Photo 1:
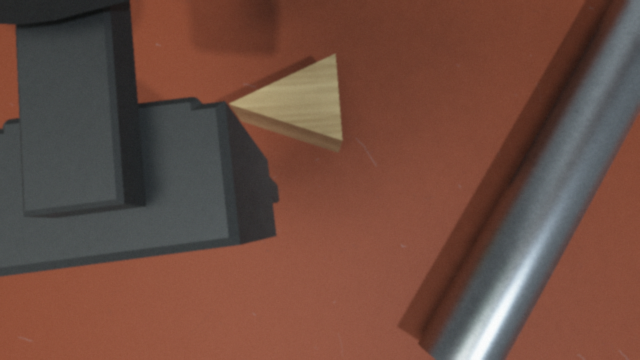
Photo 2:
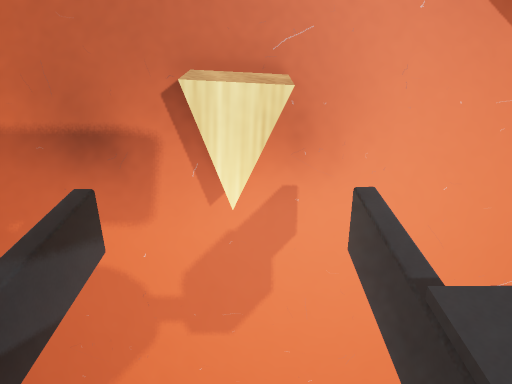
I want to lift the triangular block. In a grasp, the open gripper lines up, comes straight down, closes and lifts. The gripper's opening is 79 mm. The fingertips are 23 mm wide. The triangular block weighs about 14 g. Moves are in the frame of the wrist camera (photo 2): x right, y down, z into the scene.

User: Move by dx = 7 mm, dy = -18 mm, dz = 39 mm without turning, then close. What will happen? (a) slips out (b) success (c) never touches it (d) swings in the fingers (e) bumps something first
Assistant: b

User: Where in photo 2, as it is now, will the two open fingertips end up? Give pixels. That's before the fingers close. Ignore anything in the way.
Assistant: (154, 170) and (344, 168)

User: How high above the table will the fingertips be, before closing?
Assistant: 5 mm
